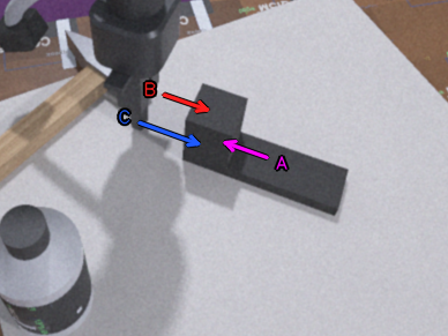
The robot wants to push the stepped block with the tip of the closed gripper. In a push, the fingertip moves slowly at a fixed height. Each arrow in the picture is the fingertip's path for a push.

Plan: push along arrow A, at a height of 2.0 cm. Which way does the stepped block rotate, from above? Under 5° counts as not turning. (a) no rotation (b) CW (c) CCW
a

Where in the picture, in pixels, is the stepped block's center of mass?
(238, 144)

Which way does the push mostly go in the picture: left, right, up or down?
left
